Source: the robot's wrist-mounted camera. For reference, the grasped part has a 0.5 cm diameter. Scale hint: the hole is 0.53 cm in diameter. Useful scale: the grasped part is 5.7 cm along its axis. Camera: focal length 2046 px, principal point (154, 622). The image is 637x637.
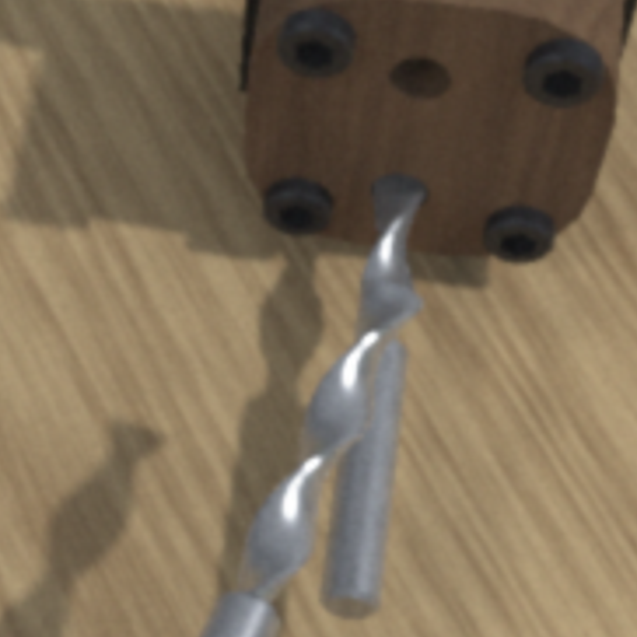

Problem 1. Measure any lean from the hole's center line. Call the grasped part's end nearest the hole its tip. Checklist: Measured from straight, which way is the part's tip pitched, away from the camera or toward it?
The tip is pitched 3° away from the camera.
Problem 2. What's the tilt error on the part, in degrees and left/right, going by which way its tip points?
14° right
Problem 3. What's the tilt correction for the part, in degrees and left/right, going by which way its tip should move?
14° left
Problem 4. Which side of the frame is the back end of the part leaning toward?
Left
